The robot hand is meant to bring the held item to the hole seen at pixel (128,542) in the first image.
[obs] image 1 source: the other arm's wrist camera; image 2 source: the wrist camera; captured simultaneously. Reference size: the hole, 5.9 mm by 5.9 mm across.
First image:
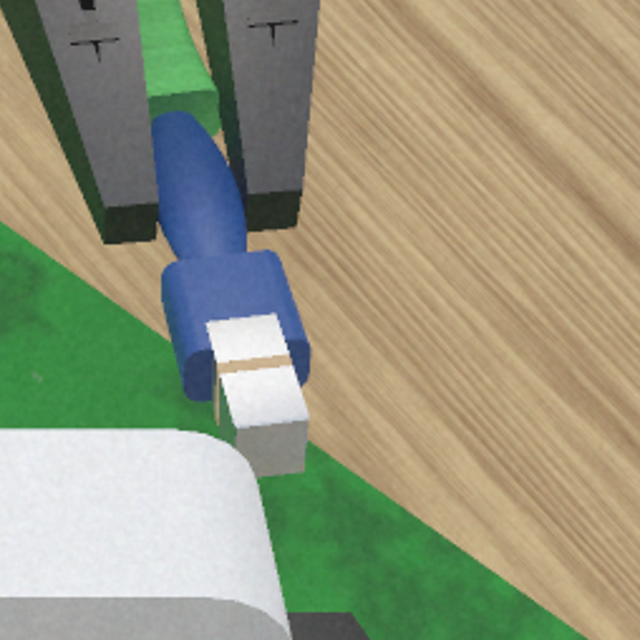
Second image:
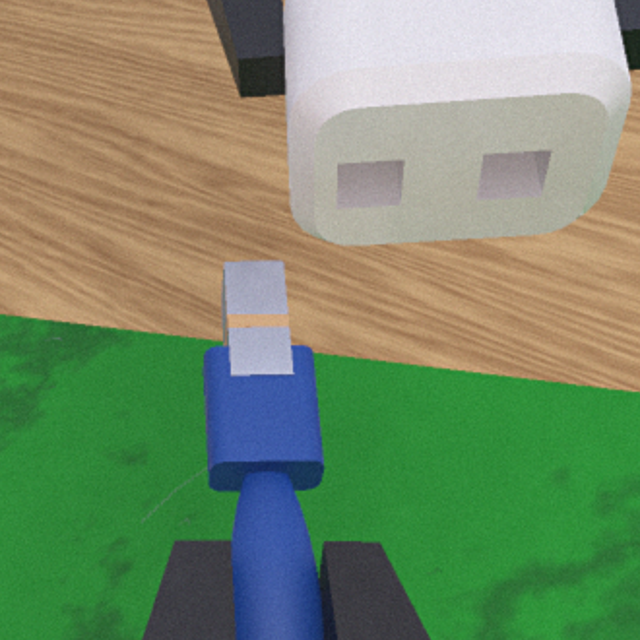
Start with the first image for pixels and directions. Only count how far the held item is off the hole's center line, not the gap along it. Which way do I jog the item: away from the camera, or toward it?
toward

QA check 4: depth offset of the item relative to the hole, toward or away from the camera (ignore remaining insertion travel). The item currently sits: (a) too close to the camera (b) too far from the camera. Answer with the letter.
b

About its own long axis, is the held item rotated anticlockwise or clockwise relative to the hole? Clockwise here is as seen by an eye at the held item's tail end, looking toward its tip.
clockwise

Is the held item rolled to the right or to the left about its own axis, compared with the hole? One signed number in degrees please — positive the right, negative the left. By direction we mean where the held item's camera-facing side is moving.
-7

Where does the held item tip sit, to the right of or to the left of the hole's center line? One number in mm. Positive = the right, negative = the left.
10.4

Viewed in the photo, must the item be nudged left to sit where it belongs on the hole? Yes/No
Yes

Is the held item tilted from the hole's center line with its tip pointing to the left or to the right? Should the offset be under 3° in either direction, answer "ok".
ok

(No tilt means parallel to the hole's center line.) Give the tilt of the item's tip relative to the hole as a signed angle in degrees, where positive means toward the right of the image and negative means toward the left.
+2°

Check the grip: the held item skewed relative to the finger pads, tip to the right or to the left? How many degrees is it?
2° right

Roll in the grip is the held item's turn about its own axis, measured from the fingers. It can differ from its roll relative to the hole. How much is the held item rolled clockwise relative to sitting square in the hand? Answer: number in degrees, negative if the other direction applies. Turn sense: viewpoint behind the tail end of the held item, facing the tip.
1
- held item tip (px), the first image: x=270, y=450
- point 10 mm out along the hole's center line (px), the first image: x=114, y=442
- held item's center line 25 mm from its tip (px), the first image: x=209, y=244
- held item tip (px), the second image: x=251, y=279
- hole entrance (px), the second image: x=369, y=185
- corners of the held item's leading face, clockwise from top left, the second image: x=223, y=260, x=283, y=259, x=277, y=297, x=220, y=297
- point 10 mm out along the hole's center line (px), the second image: x=376, y=273
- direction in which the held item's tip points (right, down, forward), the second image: [-0.03, -0.89, 0.45]
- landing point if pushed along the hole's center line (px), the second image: x=249, y=195
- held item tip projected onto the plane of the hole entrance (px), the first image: x=293, y=546
